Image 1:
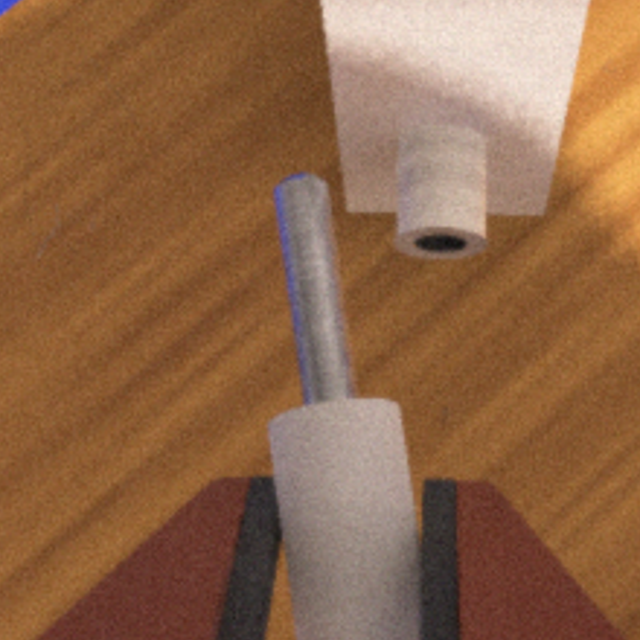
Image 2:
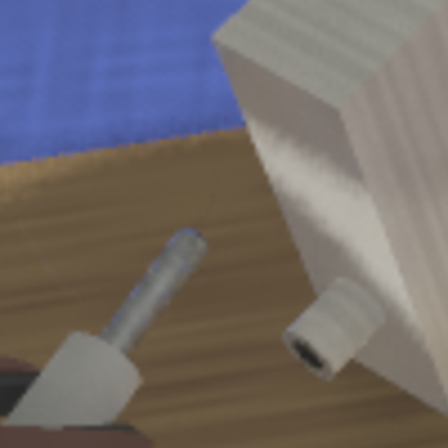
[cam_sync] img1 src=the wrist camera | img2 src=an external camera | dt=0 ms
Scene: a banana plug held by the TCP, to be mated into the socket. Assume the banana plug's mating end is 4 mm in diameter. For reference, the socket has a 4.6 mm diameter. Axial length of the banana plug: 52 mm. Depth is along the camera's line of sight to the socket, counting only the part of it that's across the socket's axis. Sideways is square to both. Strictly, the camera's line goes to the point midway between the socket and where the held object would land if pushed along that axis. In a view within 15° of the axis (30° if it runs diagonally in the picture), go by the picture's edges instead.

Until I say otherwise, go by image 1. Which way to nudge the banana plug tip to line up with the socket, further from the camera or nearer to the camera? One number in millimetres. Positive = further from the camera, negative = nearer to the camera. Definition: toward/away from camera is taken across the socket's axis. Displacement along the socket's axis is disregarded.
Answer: 16
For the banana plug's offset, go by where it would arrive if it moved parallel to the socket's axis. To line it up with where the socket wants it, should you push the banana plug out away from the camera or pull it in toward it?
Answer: Push out
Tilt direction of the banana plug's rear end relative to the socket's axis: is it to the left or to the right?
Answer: right
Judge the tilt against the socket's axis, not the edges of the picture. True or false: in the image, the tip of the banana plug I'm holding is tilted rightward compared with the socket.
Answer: False
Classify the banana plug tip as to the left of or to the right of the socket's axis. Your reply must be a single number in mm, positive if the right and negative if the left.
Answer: -11
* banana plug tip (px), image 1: (299,181)
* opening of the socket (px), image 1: (440,243)
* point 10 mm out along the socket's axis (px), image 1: (439,358)
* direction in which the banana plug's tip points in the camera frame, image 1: [-0.16, -0.96, 0.25]
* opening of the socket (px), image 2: (308,355)
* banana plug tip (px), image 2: (195,237)
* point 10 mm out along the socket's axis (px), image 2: (249,417)
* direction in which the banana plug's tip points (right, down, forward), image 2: [0.44, -0.73, 0.52]
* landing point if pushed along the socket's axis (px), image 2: (203,228)
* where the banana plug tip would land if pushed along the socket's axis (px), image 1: (299,163)
